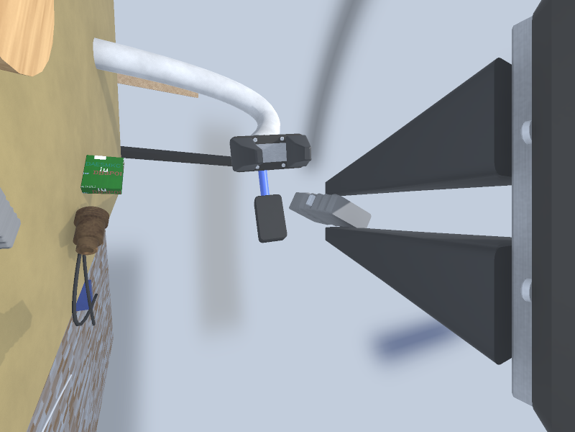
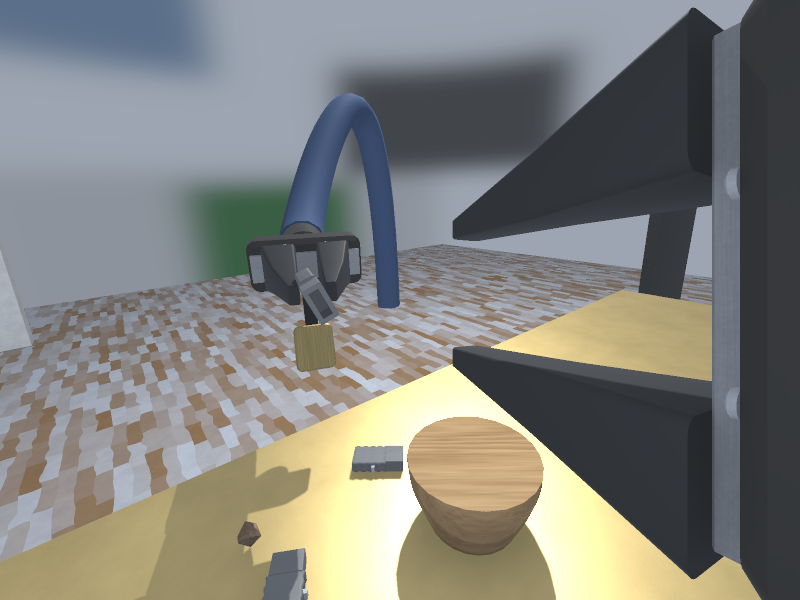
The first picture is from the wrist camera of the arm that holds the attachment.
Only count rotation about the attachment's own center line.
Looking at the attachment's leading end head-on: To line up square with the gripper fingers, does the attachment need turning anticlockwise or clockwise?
clockwise
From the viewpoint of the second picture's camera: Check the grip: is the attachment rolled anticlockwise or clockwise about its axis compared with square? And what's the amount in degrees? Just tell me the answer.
anticlockwise, 25°
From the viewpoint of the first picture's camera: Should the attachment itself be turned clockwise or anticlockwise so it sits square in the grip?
anticlockwise
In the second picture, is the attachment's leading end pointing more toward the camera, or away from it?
toward
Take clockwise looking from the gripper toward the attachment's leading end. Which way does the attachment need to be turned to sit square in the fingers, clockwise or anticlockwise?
anticlockwise
